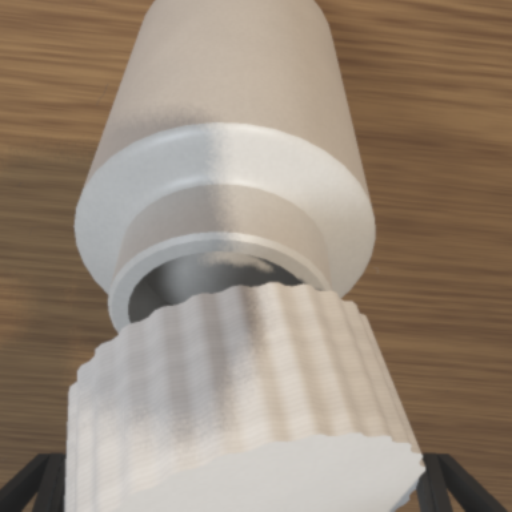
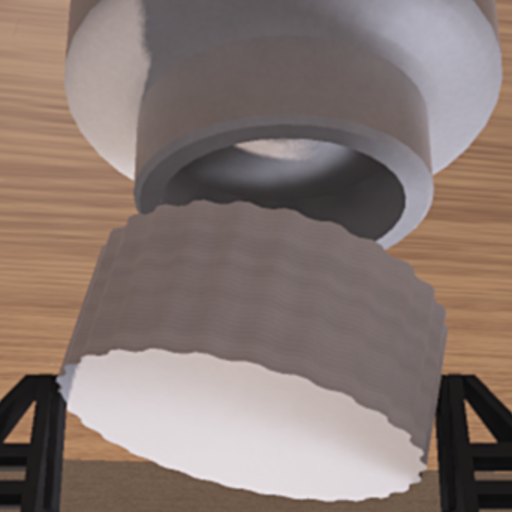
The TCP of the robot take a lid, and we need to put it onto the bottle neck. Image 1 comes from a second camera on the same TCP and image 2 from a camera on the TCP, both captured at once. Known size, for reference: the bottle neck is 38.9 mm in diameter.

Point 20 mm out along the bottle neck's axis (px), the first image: [214, 443]
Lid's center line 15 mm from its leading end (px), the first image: [248, 496]
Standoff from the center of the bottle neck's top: 12.5 mm
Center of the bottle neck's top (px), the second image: [282, 210]
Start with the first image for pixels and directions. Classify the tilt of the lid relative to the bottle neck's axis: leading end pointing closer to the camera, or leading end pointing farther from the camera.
Closer
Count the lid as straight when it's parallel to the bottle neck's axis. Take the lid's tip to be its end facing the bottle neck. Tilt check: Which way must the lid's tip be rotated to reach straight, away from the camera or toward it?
The tip must be rotated 4° away from the camera.
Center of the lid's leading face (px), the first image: [227, 377]
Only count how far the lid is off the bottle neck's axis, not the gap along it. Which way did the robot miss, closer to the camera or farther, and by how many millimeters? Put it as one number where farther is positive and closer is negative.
-3.3 mm
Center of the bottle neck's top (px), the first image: [221, 315]
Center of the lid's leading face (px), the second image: [270, 307]
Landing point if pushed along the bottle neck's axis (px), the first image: [230, 303]
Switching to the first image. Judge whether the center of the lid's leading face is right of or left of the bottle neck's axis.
Right
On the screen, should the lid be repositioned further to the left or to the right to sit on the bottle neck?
It should be repositioned further to the left.
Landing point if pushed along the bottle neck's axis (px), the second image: [270, 222]
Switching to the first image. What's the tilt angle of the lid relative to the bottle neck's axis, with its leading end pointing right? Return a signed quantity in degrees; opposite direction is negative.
-13
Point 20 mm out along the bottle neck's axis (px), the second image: [284, 353]
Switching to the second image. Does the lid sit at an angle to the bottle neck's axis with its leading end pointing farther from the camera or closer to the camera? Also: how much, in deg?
Farther, 5°
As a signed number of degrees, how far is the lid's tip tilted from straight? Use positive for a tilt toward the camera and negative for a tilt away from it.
-5°
